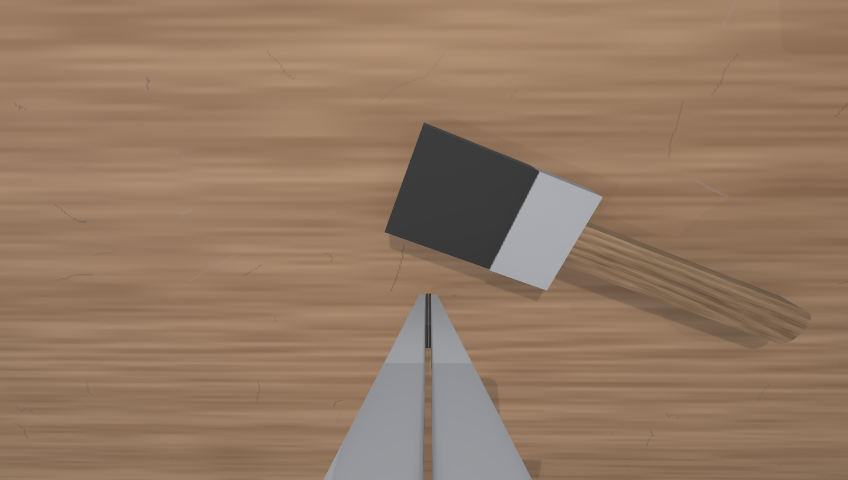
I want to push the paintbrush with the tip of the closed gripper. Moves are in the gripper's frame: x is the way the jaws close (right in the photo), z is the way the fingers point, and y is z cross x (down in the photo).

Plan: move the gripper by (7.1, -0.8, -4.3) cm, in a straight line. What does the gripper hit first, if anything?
Nothing

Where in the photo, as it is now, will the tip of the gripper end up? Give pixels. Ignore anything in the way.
(645, 357)
